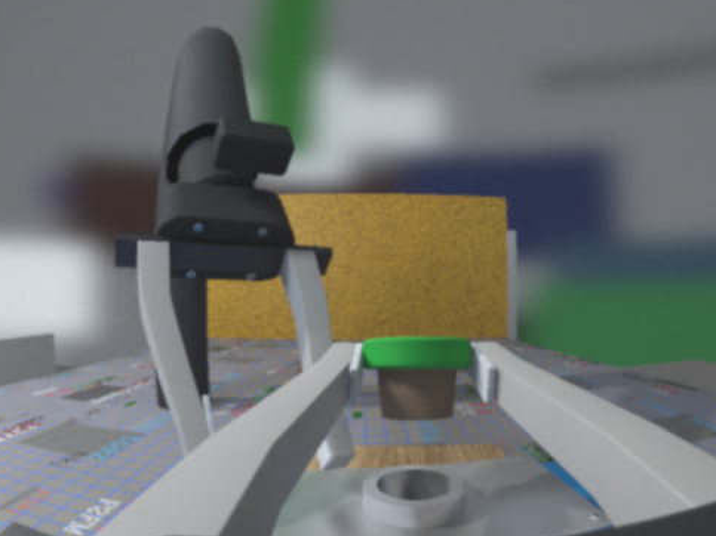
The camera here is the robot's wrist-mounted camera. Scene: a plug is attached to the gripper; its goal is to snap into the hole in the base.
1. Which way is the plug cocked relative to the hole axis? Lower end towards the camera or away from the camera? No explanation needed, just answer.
Towards
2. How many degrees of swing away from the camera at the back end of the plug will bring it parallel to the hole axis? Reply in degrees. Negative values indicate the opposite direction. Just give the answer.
-9.8
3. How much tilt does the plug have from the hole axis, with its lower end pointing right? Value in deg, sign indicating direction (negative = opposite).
+0.8
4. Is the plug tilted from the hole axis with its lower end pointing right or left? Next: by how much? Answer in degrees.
Right, 0.8°
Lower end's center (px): [417, 416]
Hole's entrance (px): [415, 483]
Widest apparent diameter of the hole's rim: 77 px
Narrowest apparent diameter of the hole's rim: 31 px
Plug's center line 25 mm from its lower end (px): [416, 345]
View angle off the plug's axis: 84.2°
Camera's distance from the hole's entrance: 16.0 cm
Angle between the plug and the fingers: 107.7°
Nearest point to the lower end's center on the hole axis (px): [416, 418]
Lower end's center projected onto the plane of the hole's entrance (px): [416, 481]
